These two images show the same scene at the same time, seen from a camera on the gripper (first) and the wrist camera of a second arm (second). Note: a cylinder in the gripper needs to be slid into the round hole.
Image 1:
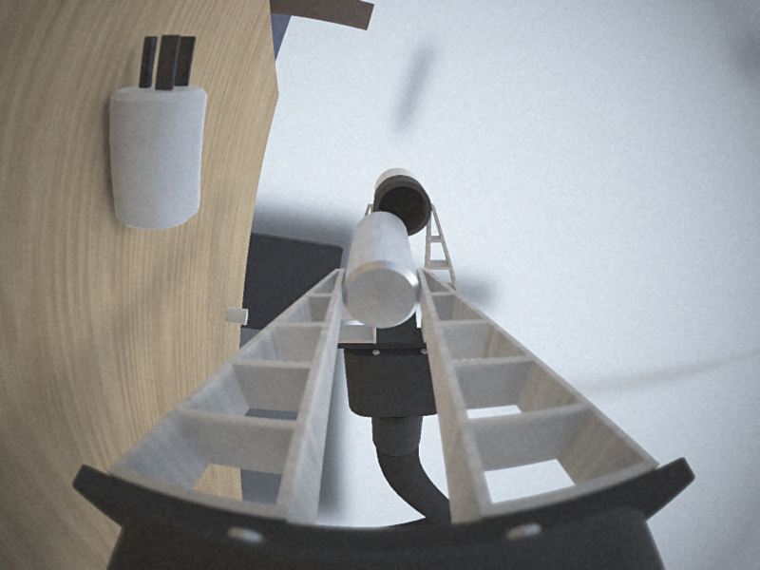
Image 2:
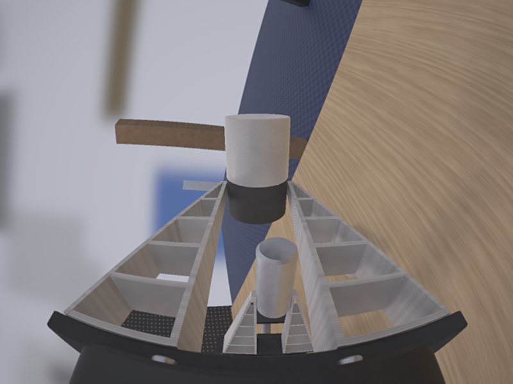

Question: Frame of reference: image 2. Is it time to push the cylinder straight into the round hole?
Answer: No. Shift the cylinder 13 mm left and 7 mm farther from the camera. Then slide it straight in.
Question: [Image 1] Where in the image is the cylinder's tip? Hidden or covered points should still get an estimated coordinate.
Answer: (380, 236)
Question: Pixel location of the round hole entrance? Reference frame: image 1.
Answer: (402, 209)
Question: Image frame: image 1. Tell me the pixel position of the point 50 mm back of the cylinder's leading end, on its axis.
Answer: (381, 282)
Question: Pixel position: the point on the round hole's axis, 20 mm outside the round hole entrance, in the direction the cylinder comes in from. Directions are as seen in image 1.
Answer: (405, 220)
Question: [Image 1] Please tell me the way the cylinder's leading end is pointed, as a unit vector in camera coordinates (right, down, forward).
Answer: [-0.01, -0.47, 0.88]
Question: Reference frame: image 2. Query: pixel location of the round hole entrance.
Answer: (257, 209)
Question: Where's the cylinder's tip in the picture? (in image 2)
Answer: (277, 247)
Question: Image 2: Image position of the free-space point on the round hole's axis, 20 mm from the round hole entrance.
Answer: (257, 236)
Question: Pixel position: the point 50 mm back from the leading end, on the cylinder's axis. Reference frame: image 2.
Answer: (273, 297)
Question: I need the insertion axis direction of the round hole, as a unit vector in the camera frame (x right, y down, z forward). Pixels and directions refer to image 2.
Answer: [0.00, -0.91, -0.41]
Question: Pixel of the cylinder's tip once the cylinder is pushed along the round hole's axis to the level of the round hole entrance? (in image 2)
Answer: (279, 215)
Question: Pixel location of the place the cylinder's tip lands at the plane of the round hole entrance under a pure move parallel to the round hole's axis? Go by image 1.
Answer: (380, 222)
